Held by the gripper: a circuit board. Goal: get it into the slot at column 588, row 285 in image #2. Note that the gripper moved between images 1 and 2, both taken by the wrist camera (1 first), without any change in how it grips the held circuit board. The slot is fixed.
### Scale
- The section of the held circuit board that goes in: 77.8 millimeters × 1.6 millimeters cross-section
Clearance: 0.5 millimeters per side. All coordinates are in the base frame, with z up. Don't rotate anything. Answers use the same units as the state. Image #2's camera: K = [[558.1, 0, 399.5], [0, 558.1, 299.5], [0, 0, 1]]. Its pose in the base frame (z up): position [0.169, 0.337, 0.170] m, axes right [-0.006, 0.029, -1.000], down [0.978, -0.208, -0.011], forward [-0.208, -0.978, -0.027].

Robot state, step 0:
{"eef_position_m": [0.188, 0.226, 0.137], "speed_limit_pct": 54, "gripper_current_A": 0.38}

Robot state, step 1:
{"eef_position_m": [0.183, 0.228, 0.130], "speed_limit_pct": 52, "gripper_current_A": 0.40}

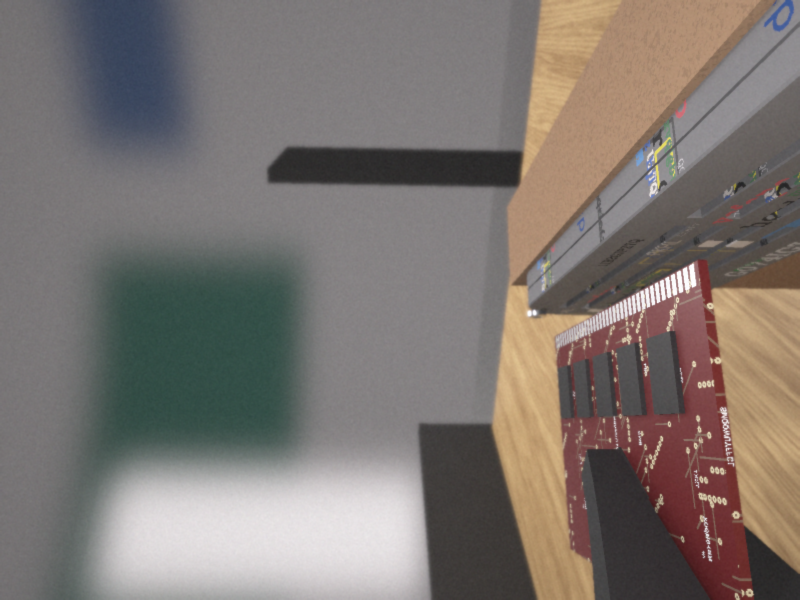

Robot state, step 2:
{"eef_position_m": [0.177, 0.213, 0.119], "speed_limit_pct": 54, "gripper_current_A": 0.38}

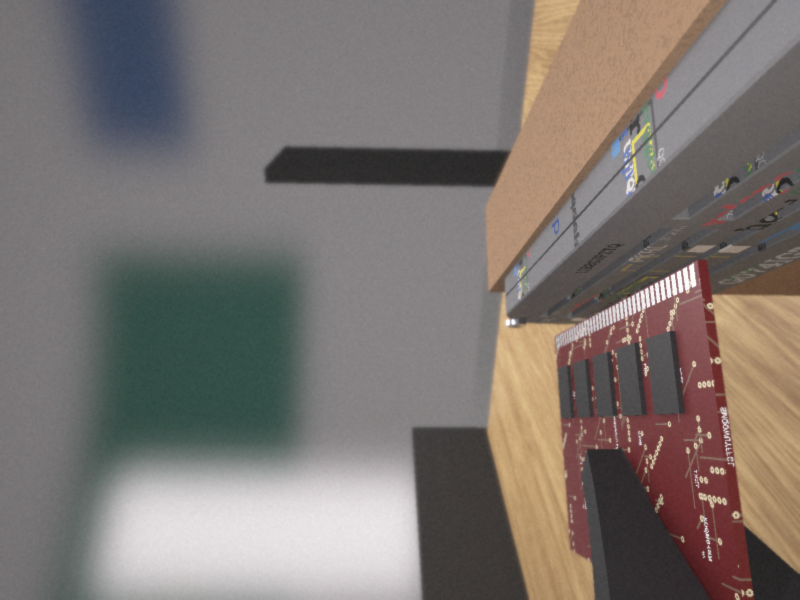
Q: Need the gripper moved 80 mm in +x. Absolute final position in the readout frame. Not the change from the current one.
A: [0.257, 0.213, 0.119]
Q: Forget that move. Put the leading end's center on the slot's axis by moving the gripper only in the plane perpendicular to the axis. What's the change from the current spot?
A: [0.000, -0.009, 0.001]
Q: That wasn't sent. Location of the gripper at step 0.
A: [0.188, 0.226, 0.137]
